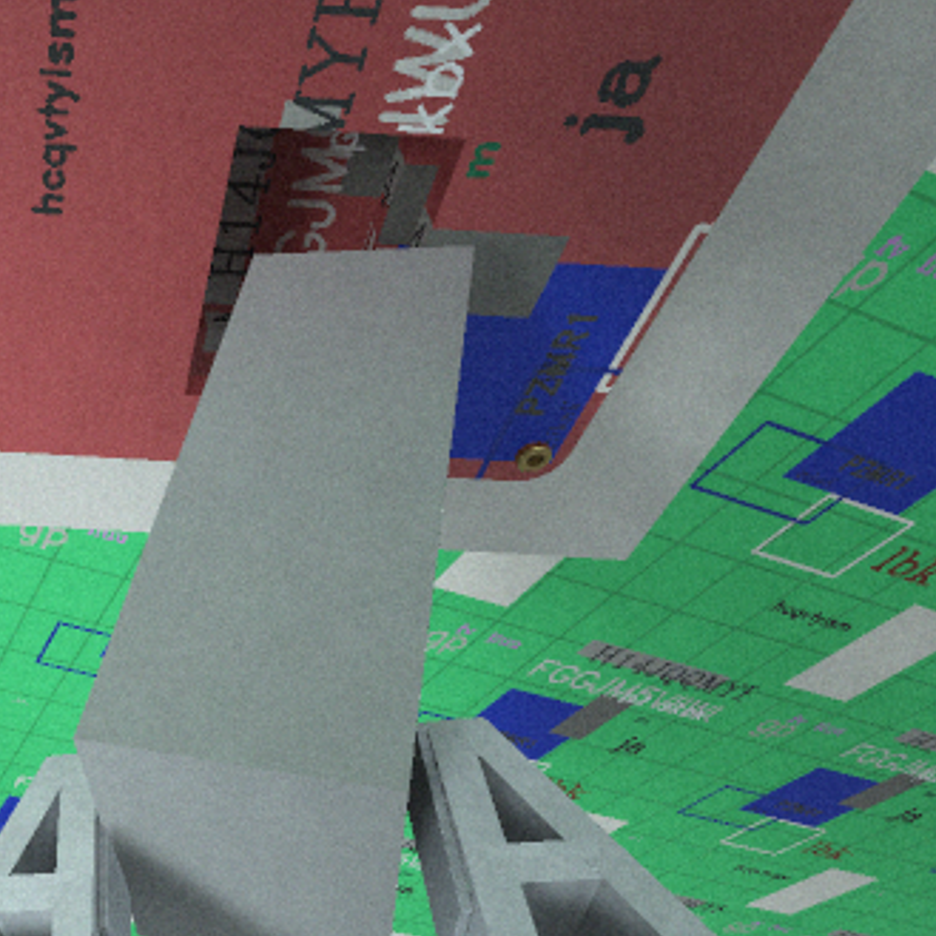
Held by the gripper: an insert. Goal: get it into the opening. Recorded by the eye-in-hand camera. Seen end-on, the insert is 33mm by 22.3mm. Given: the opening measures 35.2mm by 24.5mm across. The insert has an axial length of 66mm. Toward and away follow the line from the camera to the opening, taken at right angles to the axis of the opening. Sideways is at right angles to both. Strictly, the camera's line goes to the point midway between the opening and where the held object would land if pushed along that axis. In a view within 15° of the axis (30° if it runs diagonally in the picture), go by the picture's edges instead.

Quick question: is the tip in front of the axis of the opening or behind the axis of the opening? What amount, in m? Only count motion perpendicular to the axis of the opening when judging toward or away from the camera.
0.0076 m behind
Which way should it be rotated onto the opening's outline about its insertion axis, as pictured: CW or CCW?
CW
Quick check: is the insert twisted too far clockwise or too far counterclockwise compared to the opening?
counterclockwise
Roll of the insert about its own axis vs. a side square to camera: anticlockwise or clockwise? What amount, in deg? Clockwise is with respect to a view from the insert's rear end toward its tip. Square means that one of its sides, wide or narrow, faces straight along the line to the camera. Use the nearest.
9° anticlockwise
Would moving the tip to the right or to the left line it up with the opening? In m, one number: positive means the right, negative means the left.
-0.0022
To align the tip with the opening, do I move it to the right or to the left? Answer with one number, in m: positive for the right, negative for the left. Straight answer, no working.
-0.0022
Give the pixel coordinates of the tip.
[356, 381]
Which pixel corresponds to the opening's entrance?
[308, 281]
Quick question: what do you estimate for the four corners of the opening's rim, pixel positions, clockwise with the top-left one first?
[238, 125], [466, 139], [363, 405], [184, 394]
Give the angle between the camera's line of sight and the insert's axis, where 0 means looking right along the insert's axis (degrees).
36
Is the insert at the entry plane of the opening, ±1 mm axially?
No
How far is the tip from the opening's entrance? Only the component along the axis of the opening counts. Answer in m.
0.0115 m
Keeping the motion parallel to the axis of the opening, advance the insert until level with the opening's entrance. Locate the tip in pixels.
[340, 325]
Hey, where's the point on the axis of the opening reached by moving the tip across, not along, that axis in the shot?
[323, 337]
